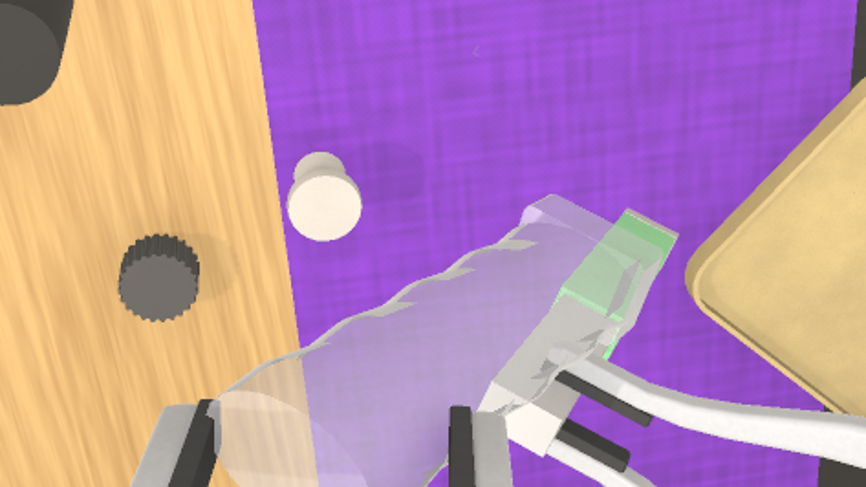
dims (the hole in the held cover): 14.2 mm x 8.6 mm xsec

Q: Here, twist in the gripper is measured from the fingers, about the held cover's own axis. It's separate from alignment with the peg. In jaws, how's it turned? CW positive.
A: +17°

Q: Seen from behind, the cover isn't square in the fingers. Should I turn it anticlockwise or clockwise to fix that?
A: anticlockwise

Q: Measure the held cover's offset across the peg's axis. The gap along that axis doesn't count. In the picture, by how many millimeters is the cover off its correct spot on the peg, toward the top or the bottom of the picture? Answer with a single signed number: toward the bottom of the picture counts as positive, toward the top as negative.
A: -29.1 mm

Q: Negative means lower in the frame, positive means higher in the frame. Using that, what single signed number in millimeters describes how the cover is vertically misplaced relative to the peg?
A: +29.1 mm

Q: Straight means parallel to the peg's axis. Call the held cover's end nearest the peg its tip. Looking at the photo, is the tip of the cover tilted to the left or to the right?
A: To the right.

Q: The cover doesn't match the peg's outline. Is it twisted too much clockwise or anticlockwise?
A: anticlockwise

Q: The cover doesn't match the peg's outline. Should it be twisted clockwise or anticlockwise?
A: clockwise

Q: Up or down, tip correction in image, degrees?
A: Down 3°

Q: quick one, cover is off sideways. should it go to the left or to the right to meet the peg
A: to the left

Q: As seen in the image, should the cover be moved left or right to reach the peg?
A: Left
